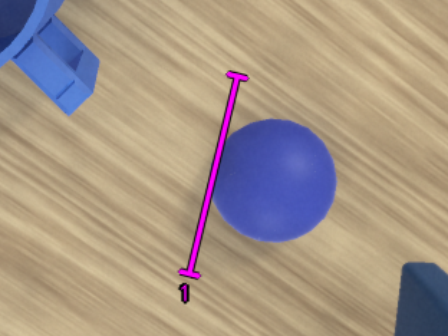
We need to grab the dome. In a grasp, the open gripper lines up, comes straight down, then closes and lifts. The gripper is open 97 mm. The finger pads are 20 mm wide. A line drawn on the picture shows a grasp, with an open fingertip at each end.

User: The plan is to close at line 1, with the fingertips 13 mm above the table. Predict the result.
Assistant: A finger catches its edge, and pushes it aside.
